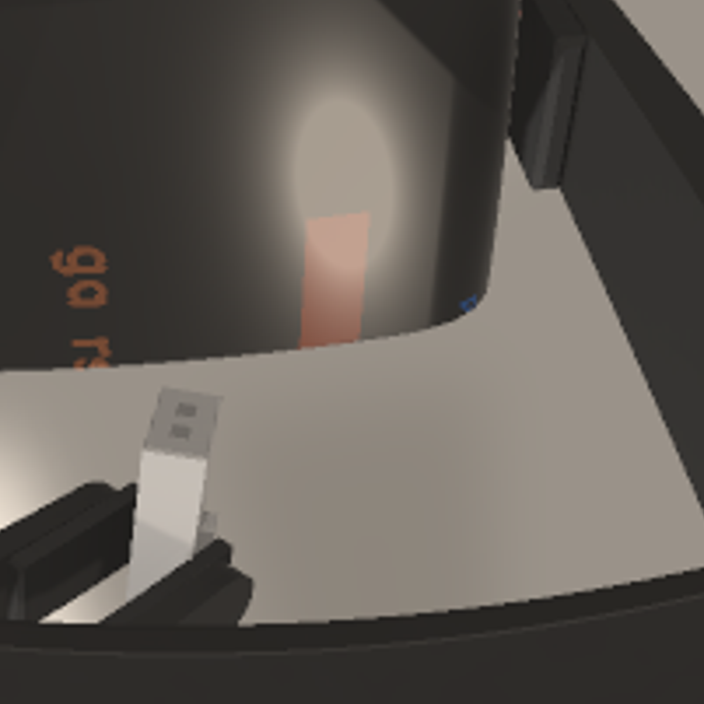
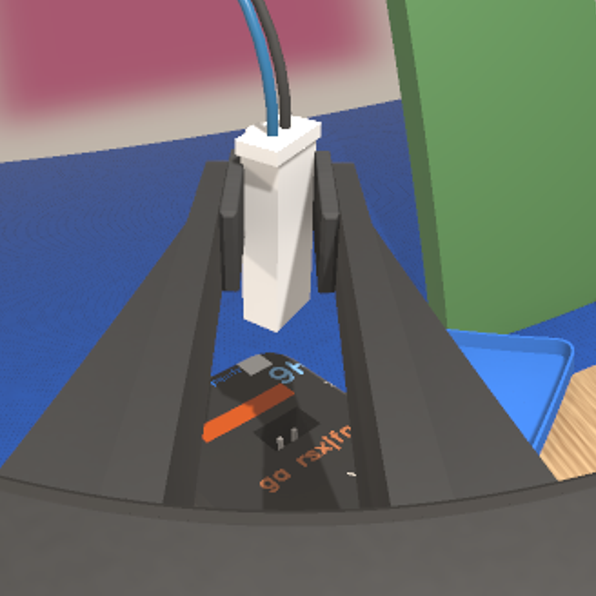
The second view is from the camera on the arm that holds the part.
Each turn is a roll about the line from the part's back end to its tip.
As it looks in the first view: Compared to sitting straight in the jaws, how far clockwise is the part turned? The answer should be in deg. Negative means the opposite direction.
-32

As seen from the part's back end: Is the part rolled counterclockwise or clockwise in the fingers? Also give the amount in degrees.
32° clockwise

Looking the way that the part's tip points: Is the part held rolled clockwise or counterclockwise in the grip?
Clockwise
